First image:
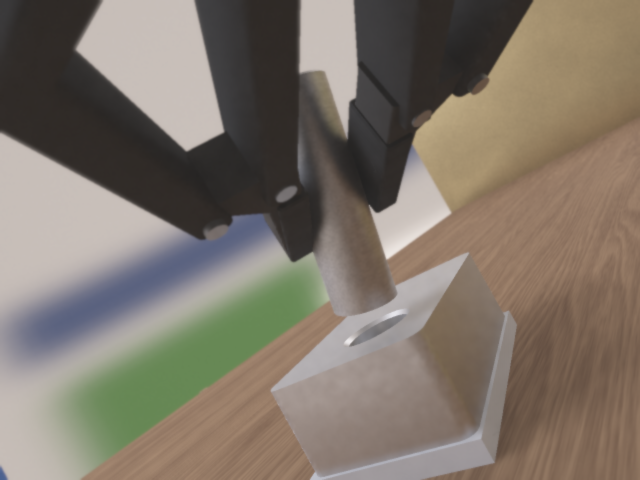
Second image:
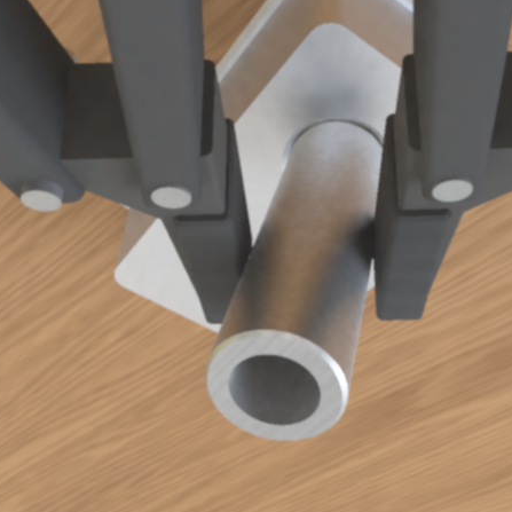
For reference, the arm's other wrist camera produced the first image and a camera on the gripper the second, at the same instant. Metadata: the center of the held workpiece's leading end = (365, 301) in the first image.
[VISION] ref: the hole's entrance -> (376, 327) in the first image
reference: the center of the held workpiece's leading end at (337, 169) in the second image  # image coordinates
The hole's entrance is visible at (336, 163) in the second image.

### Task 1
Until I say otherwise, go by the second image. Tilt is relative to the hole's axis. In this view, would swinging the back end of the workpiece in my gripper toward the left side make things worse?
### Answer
Yes

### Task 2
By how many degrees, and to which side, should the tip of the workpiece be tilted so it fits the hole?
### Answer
8° to the left

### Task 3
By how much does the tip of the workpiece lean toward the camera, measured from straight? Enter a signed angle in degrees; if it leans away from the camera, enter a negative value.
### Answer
-11°

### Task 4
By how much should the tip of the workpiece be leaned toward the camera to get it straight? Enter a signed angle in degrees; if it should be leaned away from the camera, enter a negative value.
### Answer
11°

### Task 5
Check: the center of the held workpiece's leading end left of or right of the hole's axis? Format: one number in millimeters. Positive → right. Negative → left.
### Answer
0.3

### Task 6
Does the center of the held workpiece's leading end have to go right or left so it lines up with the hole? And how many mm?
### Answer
0.3 mm left

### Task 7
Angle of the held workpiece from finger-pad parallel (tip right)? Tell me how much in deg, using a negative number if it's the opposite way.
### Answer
9

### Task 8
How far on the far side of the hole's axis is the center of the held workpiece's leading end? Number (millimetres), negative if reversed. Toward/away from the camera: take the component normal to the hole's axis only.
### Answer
-5.3

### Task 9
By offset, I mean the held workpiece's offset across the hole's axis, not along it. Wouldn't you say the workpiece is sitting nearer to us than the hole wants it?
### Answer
Yes

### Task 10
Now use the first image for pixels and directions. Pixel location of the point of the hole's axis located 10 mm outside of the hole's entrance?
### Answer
(359, 297)

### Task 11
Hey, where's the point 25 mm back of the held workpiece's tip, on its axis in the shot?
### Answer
(337, 218)

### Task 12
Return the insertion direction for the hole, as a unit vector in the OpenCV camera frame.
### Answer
[0.49, 0.87, -0.02]

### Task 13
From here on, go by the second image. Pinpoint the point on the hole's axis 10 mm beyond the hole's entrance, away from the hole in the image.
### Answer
(336, 195)

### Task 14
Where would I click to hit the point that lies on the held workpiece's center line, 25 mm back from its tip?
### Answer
(318, 237)

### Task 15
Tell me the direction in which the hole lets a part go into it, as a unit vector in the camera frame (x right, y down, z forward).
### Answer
[0.02, -0.75, 0.66]

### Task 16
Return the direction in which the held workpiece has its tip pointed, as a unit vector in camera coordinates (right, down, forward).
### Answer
[0.17, -0.60, 0.78]

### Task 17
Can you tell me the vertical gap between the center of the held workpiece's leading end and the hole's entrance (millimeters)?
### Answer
8.8

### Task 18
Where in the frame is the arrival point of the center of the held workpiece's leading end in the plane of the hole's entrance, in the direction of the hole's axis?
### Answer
(337, 141)

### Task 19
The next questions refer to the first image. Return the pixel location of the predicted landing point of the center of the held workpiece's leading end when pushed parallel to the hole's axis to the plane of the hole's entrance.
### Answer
(380, 328)
